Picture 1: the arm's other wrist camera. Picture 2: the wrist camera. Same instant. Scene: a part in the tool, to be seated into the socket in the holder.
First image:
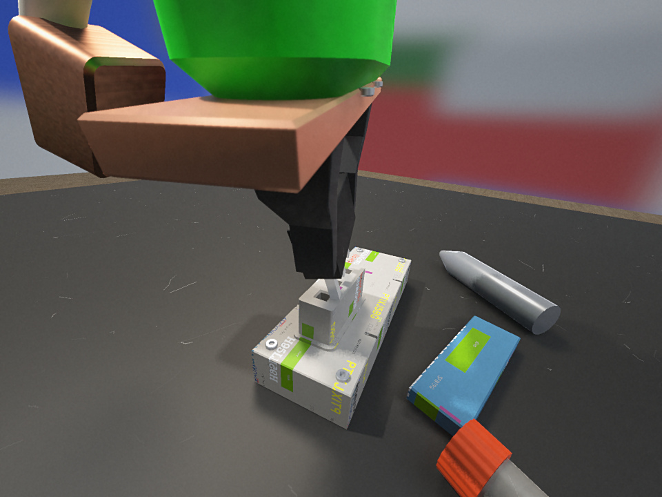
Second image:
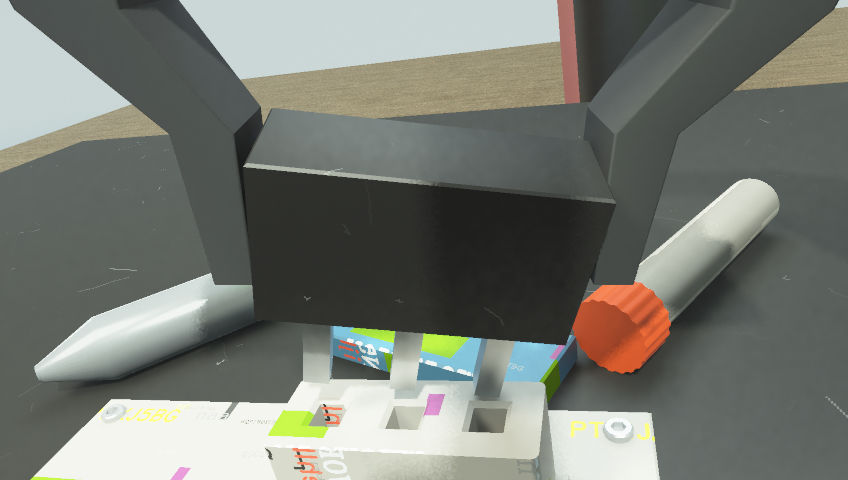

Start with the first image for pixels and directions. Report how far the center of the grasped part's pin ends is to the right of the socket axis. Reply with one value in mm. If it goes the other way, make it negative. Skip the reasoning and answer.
2
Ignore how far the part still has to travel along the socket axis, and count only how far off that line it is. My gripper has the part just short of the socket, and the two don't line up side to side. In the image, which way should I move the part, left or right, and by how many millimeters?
Left, 2 mm
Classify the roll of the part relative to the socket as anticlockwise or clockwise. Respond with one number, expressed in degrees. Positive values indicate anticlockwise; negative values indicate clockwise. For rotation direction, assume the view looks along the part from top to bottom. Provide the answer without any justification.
13
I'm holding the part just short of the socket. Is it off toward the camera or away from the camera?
It's off toward the camera.
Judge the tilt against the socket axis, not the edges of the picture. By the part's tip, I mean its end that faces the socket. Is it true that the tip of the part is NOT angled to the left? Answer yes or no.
yes
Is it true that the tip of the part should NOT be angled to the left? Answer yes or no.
no
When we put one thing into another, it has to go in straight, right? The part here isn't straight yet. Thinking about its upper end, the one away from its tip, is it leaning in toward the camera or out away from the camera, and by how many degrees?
In toward the camera, 15 degrees.
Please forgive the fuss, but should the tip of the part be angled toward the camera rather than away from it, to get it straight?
Yes
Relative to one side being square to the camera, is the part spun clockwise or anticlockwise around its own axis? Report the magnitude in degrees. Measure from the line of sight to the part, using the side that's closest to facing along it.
Clockwise, 20°
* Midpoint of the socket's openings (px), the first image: (335, 281)
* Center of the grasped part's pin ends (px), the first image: (341, 274)
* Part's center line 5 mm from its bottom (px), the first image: (338, 265)
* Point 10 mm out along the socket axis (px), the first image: (337, 261)
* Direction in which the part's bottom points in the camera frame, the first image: [0.21, 0.77, 0.60]
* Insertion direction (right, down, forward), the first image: [-0.06, 0.91, 0.42]
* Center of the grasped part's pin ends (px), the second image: (402, 379)
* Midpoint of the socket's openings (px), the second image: (404, 413)
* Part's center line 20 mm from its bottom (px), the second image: (416, 272)
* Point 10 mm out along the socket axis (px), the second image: (390, 356)
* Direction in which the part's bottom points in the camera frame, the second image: [-0.11, 0.79, 0.60]
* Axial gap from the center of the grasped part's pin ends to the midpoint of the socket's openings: 4 mm
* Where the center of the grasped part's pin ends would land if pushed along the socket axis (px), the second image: (408, 403)
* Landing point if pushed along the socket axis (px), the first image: (340, 282)
